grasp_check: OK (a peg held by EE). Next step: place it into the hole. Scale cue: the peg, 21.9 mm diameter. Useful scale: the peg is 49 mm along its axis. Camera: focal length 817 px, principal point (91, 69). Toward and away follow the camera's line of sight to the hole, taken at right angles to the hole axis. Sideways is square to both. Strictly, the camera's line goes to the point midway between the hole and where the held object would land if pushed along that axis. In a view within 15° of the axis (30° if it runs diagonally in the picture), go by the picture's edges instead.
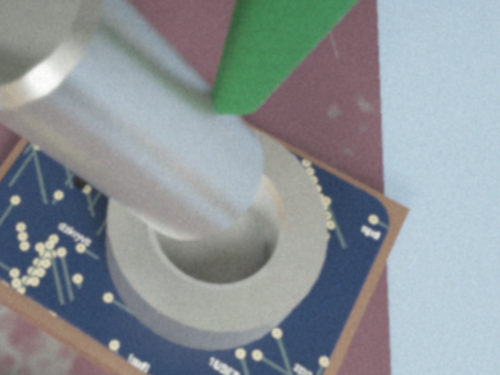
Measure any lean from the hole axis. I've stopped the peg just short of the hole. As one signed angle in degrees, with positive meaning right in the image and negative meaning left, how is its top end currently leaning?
-32°

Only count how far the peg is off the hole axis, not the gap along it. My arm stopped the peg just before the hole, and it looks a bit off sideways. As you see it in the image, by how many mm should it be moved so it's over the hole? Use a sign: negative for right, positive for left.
-4.6 mm

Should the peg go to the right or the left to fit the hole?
It should go to the right.

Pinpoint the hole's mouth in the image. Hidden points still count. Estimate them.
(216, 219)

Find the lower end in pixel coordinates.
(202, 177)

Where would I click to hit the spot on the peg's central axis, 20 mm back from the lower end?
(139, 123)

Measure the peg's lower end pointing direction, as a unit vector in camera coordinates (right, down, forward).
[0.54, 0.47, 0.70]

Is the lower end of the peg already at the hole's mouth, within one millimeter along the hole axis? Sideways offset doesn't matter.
No

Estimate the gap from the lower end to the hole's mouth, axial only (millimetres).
19.4

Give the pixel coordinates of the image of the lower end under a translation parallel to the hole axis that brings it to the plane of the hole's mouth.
(189, 217)

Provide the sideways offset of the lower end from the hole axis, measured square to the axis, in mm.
4.8
